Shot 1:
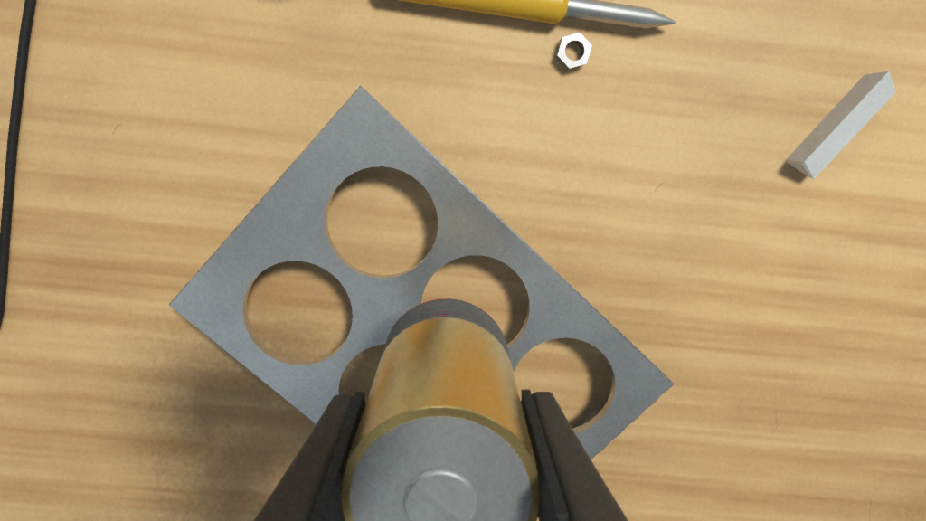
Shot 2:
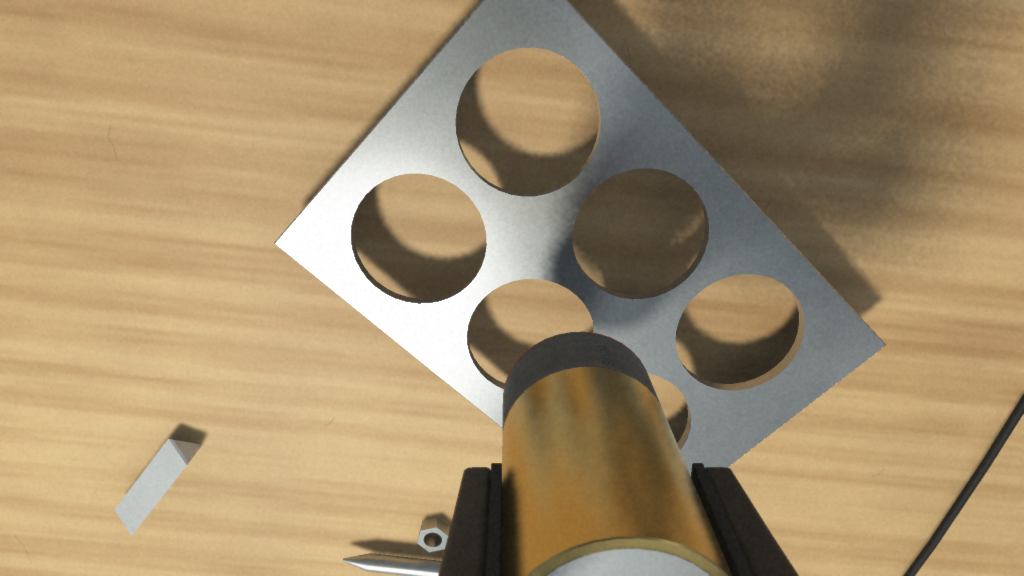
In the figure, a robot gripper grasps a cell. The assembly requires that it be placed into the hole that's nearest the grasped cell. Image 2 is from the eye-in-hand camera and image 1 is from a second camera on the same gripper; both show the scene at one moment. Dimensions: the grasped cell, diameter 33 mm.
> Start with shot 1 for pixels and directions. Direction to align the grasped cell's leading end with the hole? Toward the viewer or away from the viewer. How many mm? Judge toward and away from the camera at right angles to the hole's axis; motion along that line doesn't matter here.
2.2 mm toward
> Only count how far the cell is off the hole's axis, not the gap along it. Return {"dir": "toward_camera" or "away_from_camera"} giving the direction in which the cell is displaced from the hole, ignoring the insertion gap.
{"dir": "away_from_camera"}
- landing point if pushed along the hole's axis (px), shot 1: (447, 316)
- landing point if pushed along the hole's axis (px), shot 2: (564, 330)
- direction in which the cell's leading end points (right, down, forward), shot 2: [-0.01, -0.36, 0.93]
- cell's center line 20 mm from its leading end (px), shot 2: (587, 451)
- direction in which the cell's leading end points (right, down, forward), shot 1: [-0.01, -0.22, 0.98]
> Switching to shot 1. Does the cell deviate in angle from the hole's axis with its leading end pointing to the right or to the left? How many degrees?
0.2° right
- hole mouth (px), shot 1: (475, 308)
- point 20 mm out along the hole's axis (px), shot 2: (533, 374)
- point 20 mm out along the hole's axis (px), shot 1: (478, 328)
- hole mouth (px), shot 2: (530, 338)
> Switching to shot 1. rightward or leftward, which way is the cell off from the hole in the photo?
leftward
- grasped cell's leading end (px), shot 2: (576, 397)
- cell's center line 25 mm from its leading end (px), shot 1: (444, 400)
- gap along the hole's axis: 35.4 mm
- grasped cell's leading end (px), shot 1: (446, 357)
